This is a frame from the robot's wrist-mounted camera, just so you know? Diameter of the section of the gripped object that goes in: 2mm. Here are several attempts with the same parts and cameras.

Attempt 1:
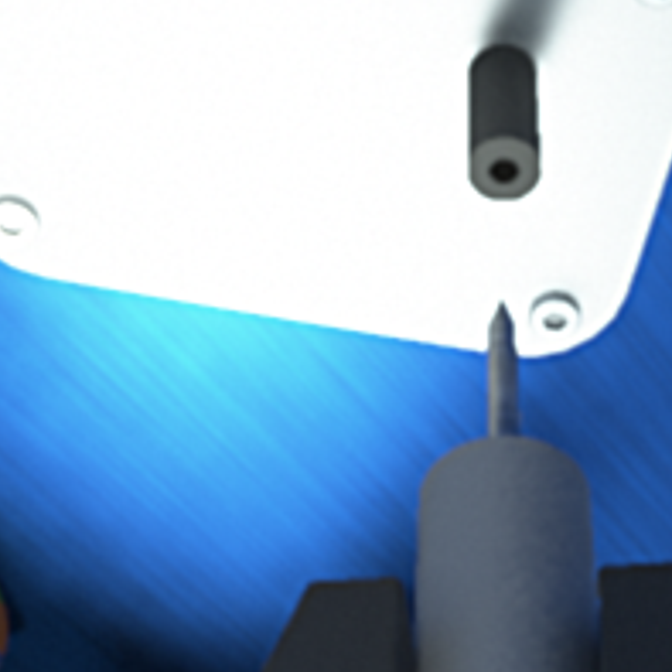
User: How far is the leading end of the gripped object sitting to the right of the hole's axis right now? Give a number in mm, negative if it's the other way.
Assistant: -0.4

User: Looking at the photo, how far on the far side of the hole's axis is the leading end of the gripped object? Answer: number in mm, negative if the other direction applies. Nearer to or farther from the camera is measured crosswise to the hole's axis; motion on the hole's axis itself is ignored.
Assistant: -1.0
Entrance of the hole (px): (504, 171)

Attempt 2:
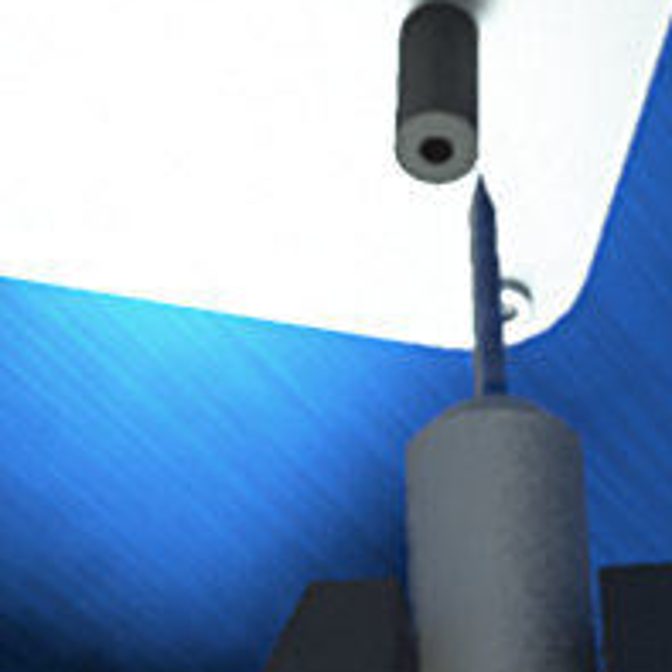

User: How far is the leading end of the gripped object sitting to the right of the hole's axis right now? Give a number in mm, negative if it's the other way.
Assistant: 2.7

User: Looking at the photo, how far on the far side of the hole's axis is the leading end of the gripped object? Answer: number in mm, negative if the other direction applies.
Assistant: -1.2
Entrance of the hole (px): (436, 150)

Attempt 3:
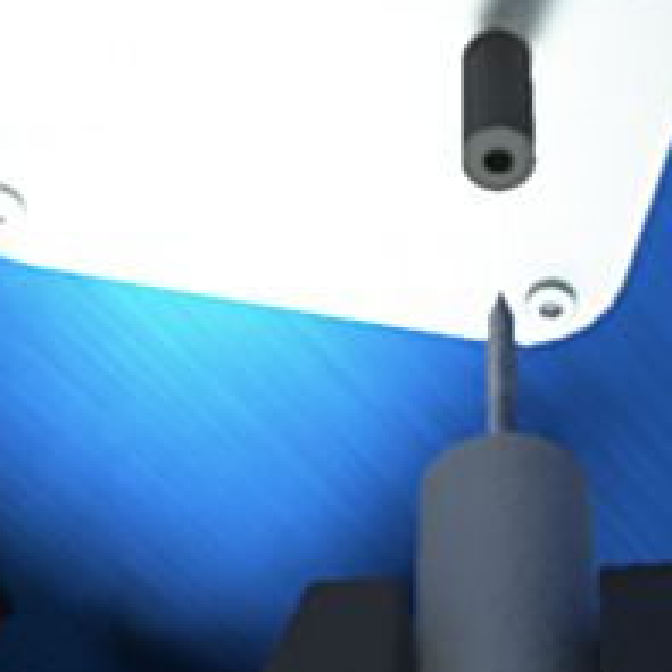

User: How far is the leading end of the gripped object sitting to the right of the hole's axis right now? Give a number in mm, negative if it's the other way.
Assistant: 0.0

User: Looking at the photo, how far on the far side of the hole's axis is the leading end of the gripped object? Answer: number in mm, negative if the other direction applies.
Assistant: 0.0
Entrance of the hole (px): (498, 161)

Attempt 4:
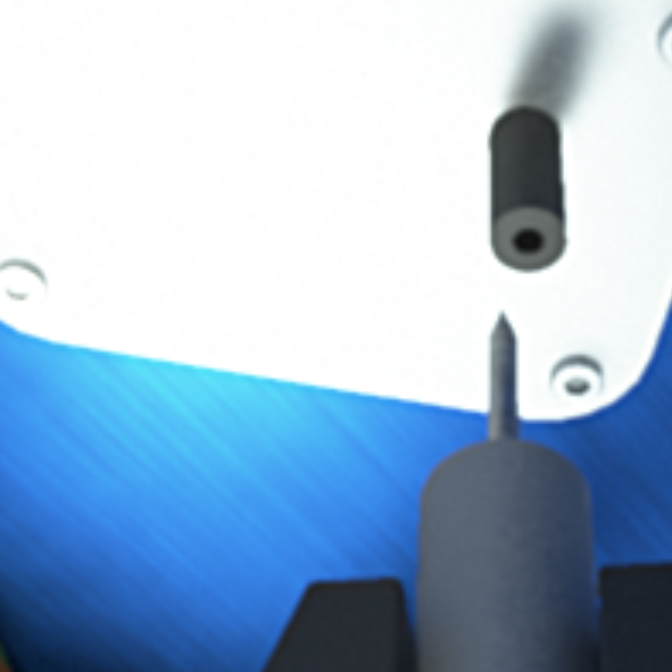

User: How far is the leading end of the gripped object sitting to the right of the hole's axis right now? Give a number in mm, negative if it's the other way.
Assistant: -1.9

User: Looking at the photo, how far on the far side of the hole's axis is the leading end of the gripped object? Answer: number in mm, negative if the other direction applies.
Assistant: -1.2
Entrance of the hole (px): (528, 241)

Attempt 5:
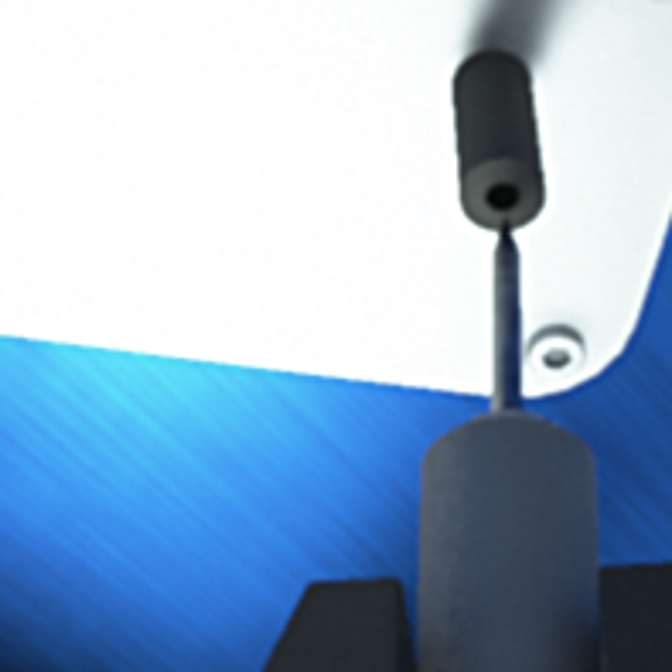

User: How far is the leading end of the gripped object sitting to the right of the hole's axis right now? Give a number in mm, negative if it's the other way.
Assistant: 0.1

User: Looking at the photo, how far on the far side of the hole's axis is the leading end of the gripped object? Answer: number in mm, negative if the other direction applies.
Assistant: 1.7
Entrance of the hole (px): (502, 197)

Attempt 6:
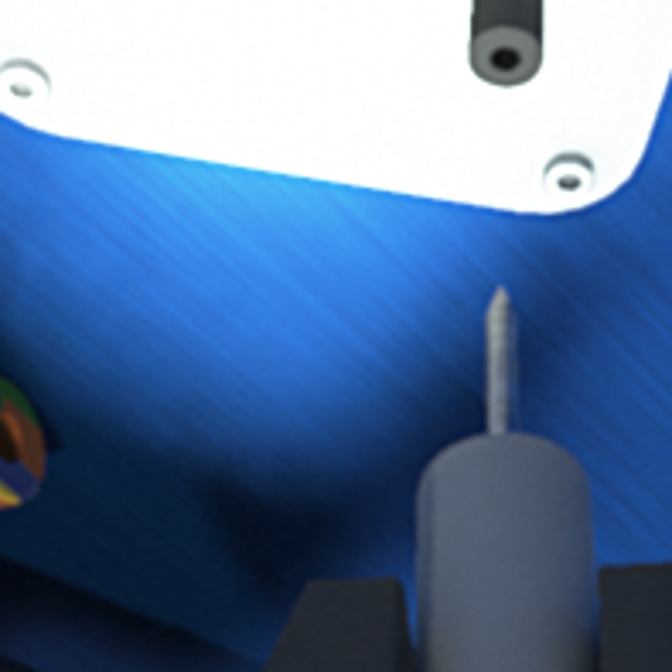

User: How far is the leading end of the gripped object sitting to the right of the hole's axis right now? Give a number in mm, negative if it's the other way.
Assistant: 0.3

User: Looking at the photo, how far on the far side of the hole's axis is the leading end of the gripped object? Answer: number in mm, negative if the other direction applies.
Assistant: 2.1
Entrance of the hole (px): (505, 59)
